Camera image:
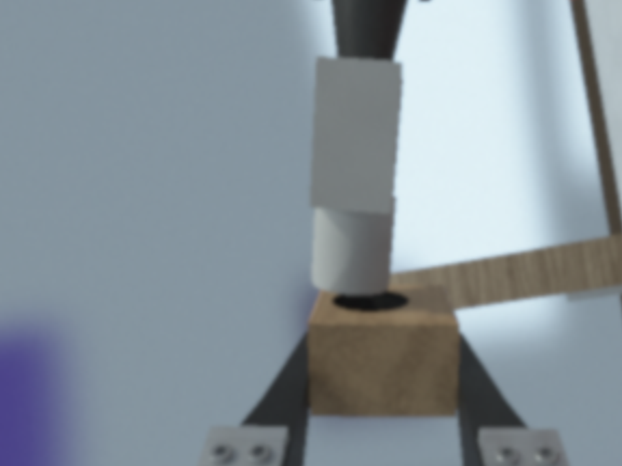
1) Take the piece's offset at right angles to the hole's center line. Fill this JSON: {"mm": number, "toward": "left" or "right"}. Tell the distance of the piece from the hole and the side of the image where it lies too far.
{"mm": 5.8, "toward": "left"}

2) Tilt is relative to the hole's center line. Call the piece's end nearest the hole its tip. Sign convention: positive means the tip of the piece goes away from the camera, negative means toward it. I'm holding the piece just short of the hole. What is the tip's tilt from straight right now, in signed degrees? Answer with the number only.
-3

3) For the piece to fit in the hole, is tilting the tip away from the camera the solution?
Yes

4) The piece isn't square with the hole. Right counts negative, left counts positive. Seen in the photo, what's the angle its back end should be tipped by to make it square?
4°

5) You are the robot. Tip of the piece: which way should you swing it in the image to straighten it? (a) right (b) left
a

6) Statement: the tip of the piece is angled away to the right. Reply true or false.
false
